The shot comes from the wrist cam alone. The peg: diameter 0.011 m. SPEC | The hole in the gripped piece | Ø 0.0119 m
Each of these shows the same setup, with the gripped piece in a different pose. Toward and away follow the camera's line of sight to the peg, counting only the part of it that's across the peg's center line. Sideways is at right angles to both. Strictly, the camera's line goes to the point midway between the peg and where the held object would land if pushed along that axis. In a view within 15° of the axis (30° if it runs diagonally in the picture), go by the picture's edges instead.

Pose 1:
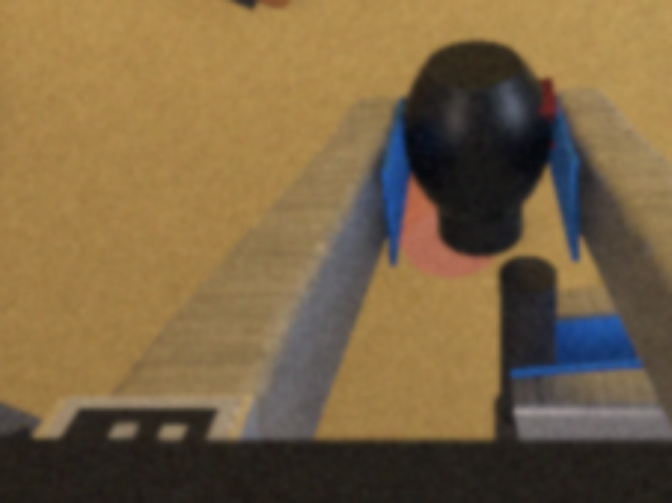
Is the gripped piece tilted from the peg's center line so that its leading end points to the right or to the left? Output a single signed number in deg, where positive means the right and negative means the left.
+1
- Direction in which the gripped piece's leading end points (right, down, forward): [0.10, 0.84, 0.54]

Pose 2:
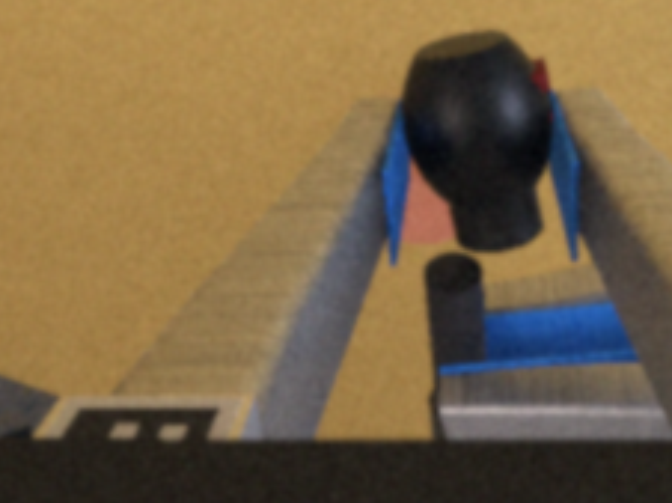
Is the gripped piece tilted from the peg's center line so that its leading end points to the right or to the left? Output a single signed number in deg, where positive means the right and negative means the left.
+9
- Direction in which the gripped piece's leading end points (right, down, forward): [0.23, 0.93, 0.27]

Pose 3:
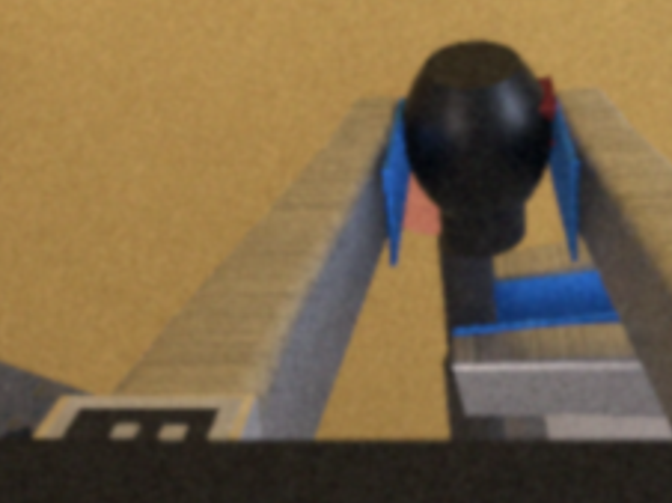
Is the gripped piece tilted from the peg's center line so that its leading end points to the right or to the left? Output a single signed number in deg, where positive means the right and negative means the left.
+1
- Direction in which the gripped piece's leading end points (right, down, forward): [0.12, 0.84, 0.53]

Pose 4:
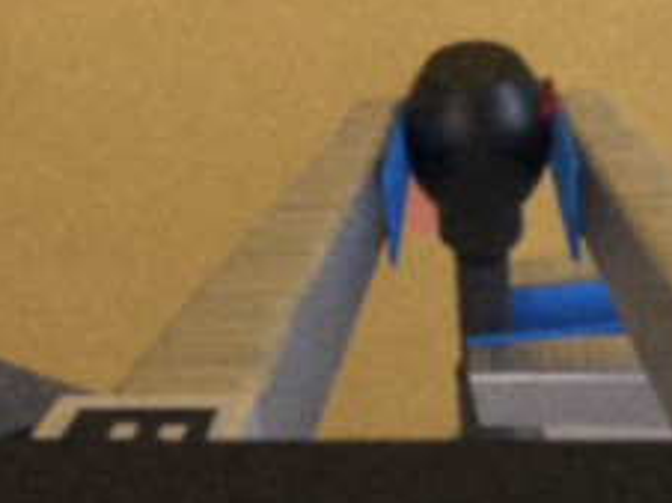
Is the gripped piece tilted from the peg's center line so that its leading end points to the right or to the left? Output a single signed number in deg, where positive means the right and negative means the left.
0
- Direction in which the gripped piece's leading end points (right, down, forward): [0.10, 0.84, 0.54]

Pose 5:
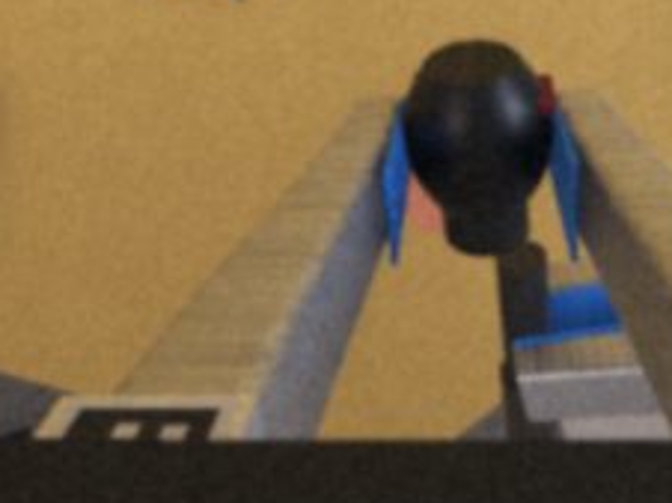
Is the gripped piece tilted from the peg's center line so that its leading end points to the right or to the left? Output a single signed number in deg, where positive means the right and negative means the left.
0
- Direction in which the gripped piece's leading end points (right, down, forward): [0.14, 0.85, 0.51]

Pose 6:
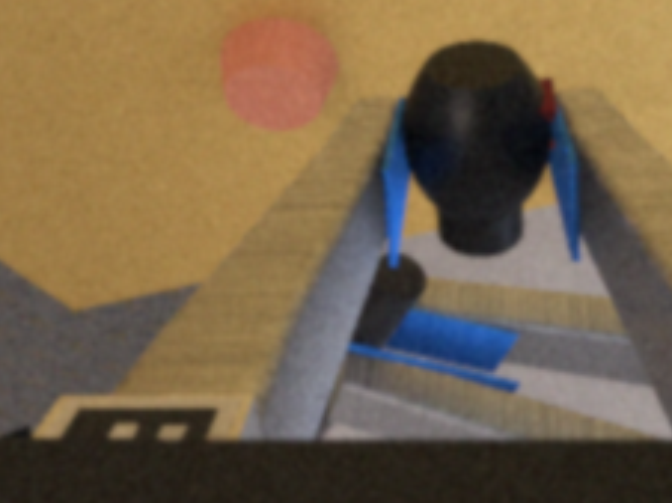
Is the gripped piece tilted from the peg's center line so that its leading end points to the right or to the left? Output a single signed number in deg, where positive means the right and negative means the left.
+29
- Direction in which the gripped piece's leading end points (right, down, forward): [0.10, 0.84, 0.54]

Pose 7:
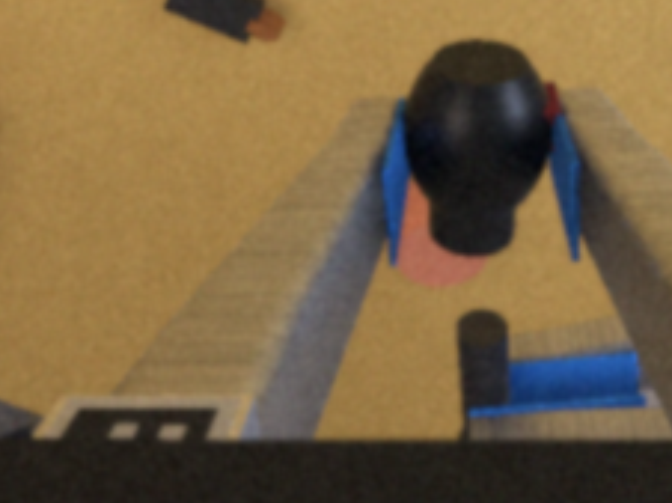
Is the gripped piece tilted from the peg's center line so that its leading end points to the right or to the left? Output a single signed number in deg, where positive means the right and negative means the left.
-5
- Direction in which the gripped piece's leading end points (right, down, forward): [0.02, 0.85, 0.52]

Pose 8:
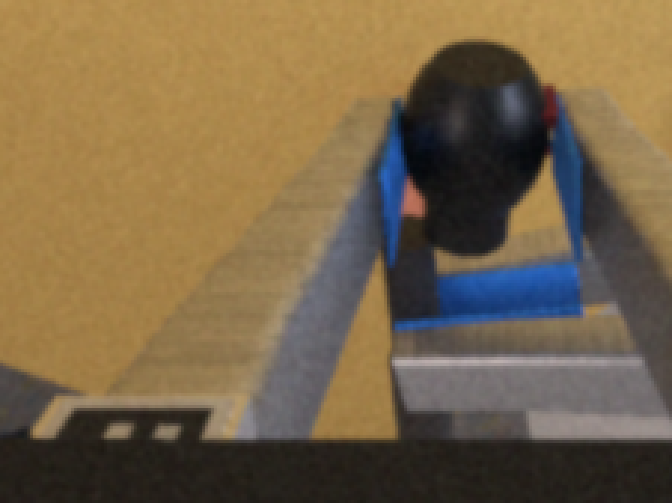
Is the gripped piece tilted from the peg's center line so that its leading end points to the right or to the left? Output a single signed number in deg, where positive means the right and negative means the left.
-7
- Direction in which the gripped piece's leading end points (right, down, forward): [-0.01, 0.84, 0.54]
